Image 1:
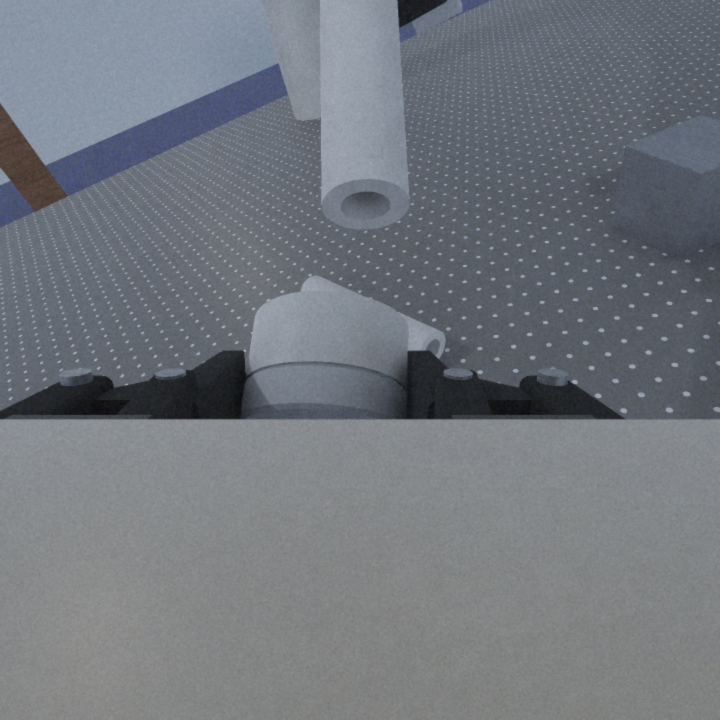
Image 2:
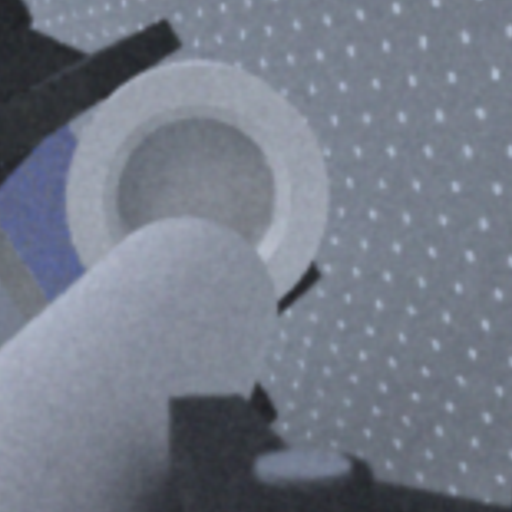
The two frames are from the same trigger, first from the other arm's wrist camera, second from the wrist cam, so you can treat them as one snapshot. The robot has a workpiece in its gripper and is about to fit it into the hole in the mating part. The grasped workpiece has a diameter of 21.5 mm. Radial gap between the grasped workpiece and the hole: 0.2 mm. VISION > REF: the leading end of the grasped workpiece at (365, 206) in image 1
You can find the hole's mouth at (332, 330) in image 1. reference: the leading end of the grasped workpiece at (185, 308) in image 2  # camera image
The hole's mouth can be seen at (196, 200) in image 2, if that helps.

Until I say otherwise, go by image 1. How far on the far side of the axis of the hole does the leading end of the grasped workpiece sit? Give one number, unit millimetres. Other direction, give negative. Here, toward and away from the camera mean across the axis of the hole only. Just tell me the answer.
-7
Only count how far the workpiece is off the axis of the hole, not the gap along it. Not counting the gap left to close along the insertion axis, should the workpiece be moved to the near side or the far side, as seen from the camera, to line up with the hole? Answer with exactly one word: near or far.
far
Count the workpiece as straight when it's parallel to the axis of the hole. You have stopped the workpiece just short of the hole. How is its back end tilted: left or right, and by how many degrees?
Left, 5.1°
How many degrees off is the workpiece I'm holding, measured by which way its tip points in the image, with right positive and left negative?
5.1°
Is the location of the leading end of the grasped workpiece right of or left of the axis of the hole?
right
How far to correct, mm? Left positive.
6 mm
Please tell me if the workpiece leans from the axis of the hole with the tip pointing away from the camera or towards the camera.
away
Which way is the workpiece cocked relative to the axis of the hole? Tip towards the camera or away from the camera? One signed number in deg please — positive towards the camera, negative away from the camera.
-7.5
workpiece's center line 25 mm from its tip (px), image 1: (362, 120)
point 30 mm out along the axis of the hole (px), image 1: (340, 225)
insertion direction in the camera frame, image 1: [-0.05, 0.93, -0.37]
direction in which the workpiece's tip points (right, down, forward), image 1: [0.03, 0.97, -0.24]
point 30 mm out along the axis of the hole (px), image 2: (203, 233)
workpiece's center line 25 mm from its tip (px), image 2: (151, 357)
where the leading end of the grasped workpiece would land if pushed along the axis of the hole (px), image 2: (181, 264)
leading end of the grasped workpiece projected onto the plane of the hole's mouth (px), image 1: (358, 318)
